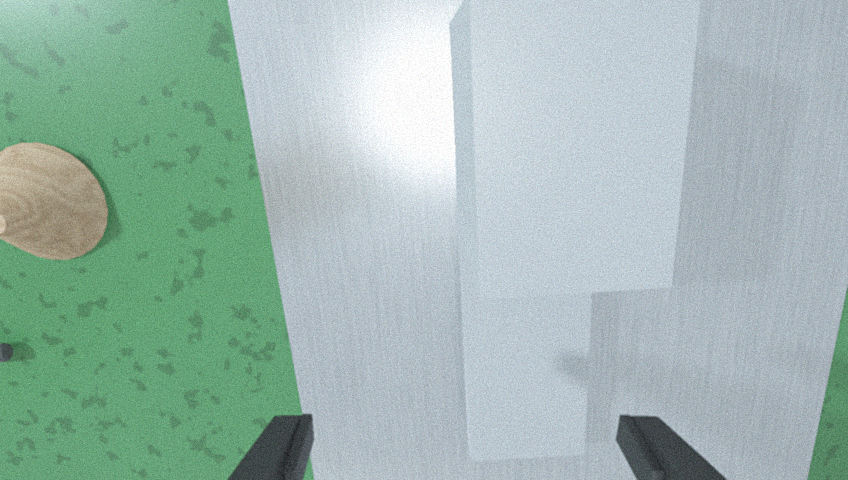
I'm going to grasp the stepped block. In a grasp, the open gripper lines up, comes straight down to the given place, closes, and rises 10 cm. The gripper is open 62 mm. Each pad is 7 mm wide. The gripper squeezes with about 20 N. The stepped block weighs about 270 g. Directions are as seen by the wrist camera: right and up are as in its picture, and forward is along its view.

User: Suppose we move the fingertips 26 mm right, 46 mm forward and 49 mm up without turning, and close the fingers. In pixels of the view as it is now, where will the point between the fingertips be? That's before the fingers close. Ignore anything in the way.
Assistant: [540, 202]

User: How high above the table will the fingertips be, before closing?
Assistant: 37 mm

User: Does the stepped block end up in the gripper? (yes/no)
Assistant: yes

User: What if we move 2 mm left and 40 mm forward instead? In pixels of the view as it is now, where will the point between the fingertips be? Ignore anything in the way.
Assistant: [446, 374]

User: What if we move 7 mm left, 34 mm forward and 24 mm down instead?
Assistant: [429, 467]

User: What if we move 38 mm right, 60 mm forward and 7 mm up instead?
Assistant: [569, 336]

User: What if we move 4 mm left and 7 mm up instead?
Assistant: [446, 390]
